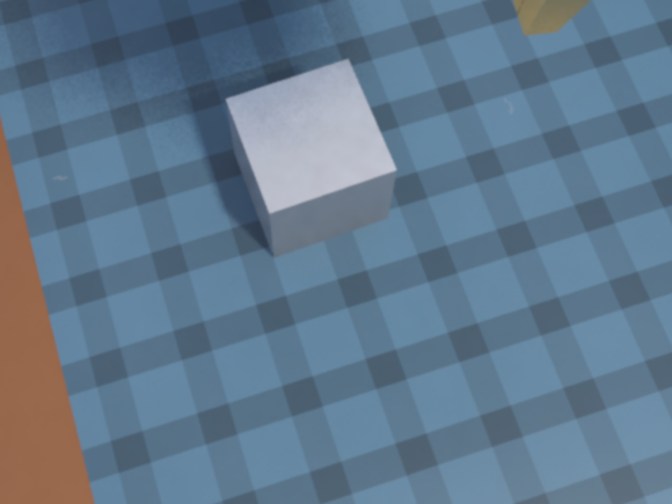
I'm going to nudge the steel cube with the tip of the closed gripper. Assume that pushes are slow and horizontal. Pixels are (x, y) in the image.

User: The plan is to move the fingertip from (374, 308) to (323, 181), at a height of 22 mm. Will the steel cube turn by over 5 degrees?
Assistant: No.
